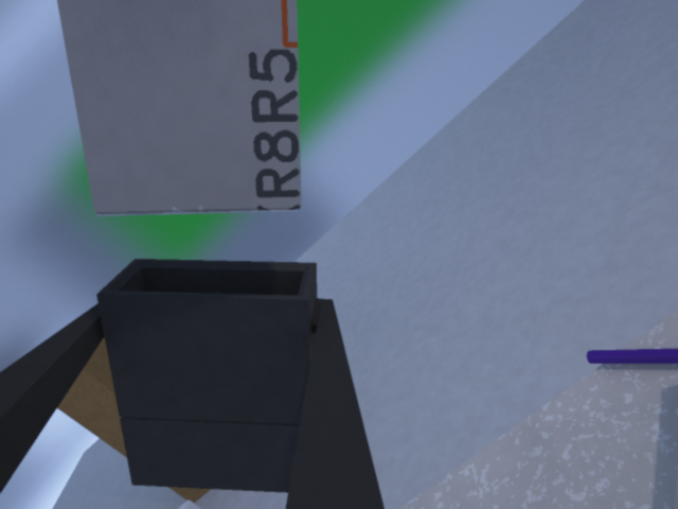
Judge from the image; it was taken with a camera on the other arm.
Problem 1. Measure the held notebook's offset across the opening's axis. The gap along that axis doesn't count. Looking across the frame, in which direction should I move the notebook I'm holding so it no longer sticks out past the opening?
To the right.
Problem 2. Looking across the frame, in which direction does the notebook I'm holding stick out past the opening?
To the left.
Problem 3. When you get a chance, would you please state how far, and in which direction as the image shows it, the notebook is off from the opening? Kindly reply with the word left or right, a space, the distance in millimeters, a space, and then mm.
left 0.8 mm
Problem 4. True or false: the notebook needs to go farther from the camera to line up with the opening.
True
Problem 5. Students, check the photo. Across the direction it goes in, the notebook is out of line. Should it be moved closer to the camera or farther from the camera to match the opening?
Farther
